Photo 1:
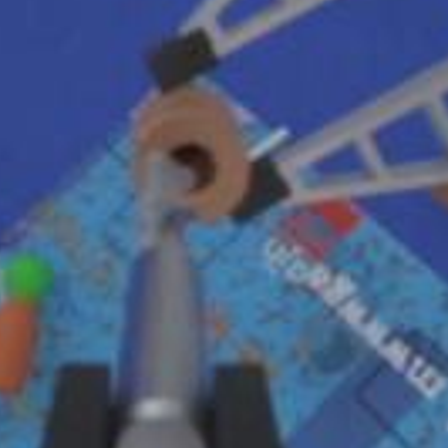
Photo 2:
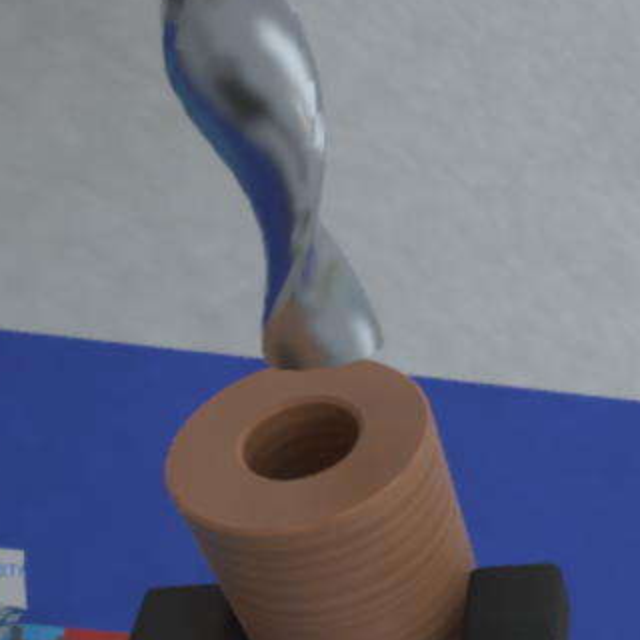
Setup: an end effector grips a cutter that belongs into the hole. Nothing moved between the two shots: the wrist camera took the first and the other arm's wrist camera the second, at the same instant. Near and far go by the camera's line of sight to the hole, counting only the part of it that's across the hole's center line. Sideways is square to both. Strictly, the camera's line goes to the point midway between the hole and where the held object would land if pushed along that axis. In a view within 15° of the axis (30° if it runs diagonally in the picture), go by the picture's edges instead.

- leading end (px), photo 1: [168, 171]
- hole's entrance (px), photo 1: [190, 170]
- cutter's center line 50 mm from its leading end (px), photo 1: [166, 248]
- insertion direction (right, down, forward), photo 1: [-0.02, -0.16, 0.99]
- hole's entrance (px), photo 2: [299, 436]
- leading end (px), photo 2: [326, 352]
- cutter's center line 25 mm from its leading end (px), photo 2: [250, 96]
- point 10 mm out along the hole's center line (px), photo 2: [266, 354]
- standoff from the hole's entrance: 7.3 mm
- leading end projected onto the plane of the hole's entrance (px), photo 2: [347, 411]
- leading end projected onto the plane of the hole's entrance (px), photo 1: [167, 161]
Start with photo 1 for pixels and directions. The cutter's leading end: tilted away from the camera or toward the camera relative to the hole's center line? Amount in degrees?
away, 2°
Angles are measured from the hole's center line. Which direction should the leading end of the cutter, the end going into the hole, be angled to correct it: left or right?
left
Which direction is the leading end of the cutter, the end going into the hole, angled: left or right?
right
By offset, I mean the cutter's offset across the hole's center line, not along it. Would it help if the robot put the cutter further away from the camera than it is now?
Yes
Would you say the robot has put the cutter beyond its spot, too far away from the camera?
No
